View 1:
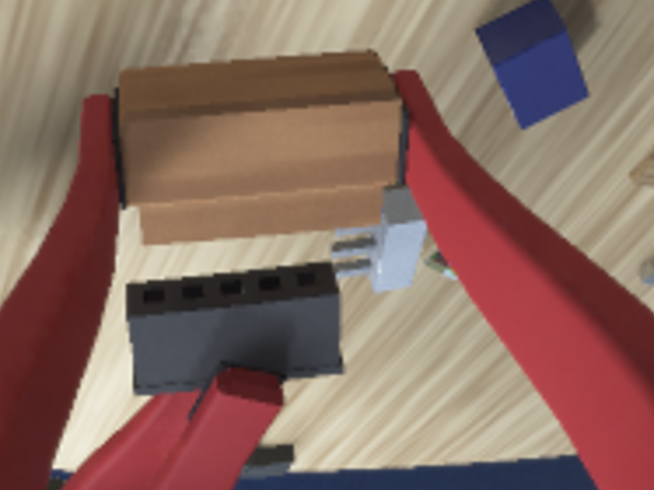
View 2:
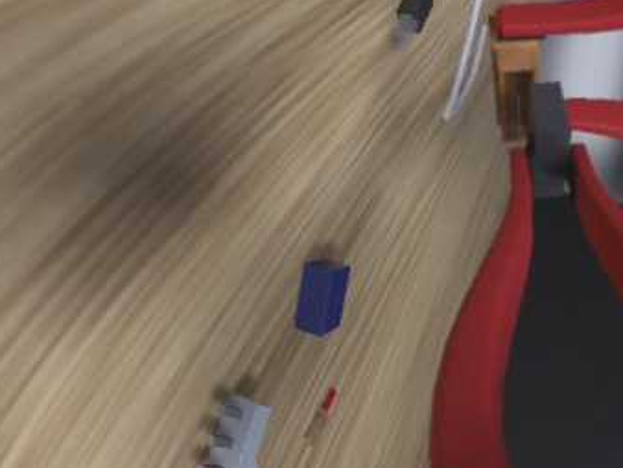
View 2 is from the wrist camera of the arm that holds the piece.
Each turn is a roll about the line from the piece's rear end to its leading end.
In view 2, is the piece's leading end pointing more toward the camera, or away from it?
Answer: Away
